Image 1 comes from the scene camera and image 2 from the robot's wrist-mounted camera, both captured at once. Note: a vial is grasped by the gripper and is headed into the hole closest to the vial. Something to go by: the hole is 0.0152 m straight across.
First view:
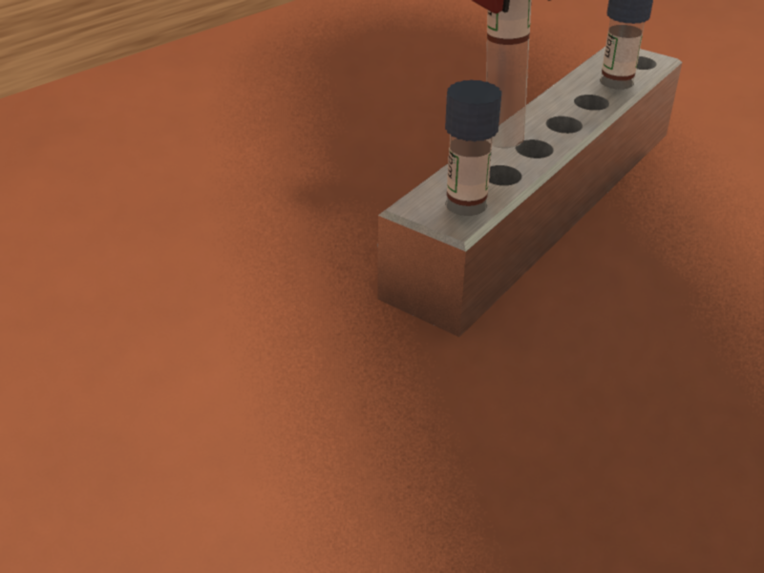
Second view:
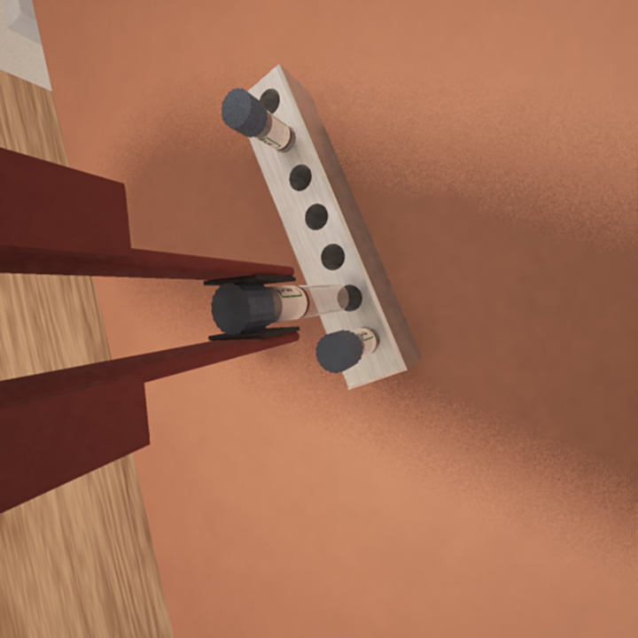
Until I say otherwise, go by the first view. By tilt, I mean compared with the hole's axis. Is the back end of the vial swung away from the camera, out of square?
Yes

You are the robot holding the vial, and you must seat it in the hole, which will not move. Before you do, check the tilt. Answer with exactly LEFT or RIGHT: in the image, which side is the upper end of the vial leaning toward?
LEFT

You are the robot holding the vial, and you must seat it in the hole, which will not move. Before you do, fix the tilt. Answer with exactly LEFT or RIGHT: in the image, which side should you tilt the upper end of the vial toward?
RIGHT

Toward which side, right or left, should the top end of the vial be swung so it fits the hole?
right

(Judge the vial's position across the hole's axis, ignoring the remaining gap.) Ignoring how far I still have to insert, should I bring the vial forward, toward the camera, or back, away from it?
I should bring it forward.
